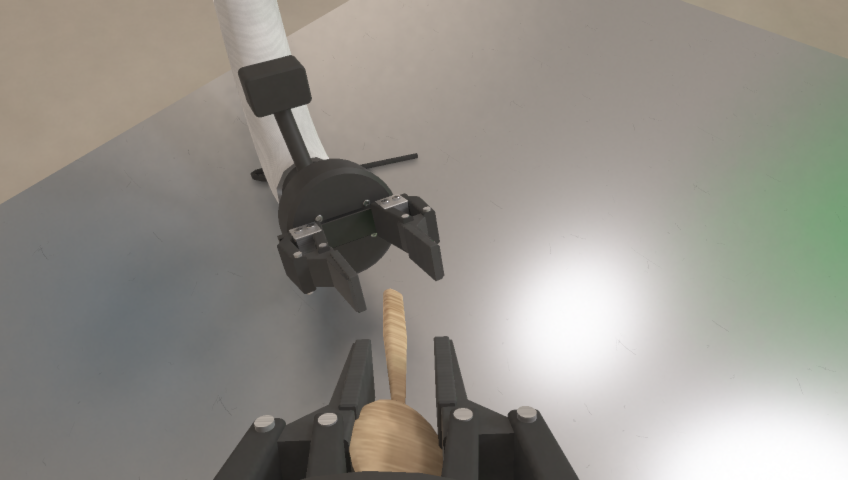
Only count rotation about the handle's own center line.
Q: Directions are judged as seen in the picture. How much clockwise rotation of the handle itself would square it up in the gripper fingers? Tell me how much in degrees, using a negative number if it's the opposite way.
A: -27
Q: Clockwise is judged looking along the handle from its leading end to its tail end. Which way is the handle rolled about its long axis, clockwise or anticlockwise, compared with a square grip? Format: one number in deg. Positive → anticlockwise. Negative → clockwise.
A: +27
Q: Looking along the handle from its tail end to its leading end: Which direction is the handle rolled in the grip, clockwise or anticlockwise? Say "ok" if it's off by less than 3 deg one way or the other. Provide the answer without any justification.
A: clockwise
